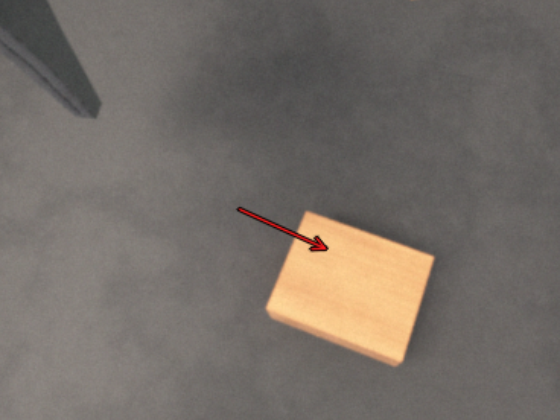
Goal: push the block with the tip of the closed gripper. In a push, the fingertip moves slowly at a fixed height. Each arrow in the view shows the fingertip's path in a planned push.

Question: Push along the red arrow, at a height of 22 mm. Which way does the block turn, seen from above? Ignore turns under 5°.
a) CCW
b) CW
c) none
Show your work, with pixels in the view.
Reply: The push goes from (239, 209) to (325, 248).
In the view, it goes mostly right.
The center of mass is at (350, 288).
The push's line passes above the center of mass.
Pushing right, above the center of mass, turns it clockwise.
Answer: b
